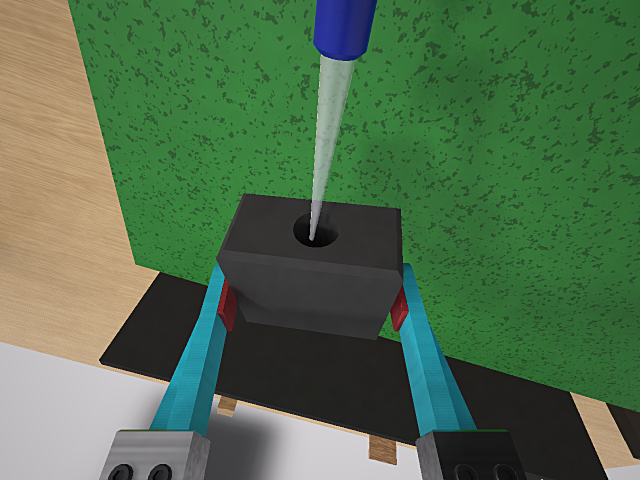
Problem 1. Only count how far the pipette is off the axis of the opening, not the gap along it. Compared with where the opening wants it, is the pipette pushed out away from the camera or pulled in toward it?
Pulled in

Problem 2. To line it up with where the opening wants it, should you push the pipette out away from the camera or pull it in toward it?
Push out

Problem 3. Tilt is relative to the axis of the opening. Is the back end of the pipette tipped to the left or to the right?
right

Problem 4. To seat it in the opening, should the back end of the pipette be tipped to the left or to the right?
left

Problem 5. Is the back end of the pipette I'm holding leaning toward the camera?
No.

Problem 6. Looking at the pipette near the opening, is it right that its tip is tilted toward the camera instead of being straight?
Yes

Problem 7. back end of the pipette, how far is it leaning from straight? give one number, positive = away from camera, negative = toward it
+3.9°

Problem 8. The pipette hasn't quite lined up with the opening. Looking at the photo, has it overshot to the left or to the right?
It has overshot to the left.

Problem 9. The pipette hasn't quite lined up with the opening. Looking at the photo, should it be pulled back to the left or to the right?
It should be pulled back to the right.

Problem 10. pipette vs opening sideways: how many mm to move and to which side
1 mm, right
